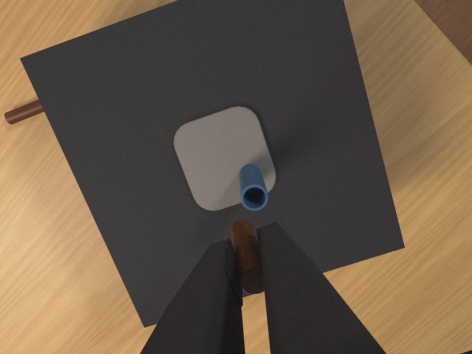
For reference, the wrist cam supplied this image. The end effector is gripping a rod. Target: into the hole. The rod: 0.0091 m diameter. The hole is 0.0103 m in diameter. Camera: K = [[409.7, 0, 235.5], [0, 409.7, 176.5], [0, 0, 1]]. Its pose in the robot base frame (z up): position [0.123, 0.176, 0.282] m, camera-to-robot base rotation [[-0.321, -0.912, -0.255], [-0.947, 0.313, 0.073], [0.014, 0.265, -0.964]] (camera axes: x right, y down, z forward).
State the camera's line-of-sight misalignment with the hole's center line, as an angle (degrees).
19 degrees
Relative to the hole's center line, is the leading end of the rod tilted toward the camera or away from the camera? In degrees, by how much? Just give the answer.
away, 1 degree
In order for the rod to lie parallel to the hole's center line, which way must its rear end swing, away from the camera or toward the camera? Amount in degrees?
away, 1 degree
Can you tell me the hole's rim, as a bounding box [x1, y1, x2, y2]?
[243, 187, 265, 208]
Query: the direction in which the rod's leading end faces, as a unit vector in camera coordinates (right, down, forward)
[-0.09, -0.23, 0.97]
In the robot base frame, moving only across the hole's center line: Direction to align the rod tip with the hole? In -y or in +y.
-y
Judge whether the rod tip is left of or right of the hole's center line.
left
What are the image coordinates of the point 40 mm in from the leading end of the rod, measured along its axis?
[254, 275]
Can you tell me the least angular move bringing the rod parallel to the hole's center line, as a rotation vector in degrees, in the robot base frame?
[-5, 0, 0]
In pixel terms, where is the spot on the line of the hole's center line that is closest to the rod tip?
[257, 215]
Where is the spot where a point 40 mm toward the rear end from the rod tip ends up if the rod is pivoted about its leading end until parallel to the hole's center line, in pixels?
[244, 279]
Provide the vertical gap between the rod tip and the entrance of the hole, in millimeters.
22.3 mm
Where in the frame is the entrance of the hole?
[254, 197]
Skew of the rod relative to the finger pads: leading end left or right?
left
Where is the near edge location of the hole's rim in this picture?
[253, 187]
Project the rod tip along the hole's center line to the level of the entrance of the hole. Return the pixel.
[240, 211]
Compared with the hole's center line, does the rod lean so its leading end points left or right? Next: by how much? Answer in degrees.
left, 4 degrees
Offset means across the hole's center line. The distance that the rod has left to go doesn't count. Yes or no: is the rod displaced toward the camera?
No
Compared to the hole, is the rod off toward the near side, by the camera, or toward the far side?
Toward the far side, 5.7 mm.
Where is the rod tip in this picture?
[241, 230]
